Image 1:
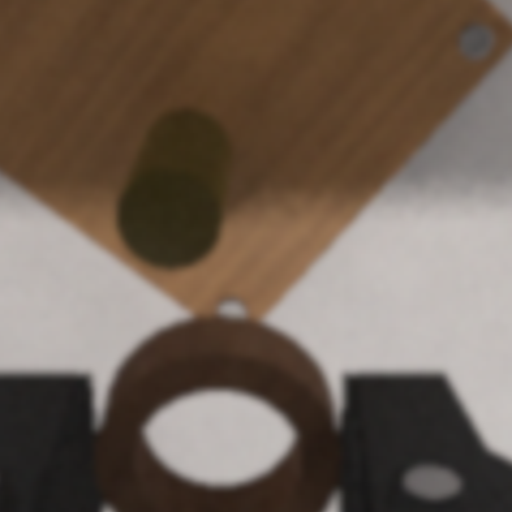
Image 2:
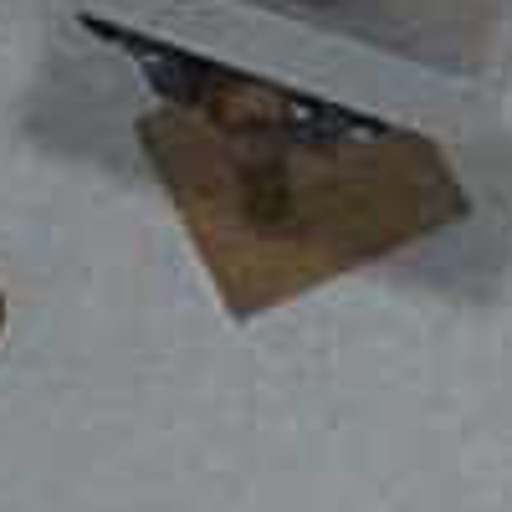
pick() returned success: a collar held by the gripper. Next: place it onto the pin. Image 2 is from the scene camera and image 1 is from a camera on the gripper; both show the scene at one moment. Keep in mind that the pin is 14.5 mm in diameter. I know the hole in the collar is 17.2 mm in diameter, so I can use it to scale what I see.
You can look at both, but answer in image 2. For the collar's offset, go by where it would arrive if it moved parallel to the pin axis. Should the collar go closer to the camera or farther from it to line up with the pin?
Farther
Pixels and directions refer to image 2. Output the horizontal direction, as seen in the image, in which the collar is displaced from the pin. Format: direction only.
right
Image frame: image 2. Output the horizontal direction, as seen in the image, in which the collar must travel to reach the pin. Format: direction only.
left
